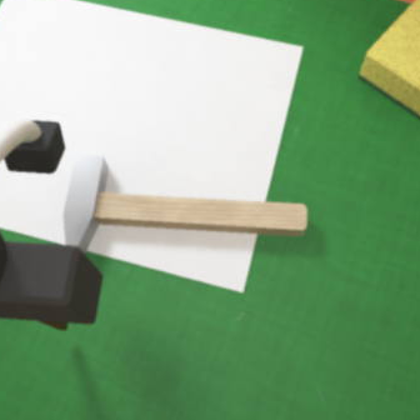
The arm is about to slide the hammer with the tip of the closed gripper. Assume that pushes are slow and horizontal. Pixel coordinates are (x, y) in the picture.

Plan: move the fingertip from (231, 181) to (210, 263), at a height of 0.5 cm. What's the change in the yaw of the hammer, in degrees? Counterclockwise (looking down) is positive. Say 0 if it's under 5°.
-27

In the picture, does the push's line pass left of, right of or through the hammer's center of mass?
Right of it

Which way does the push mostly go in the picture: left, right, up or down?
down
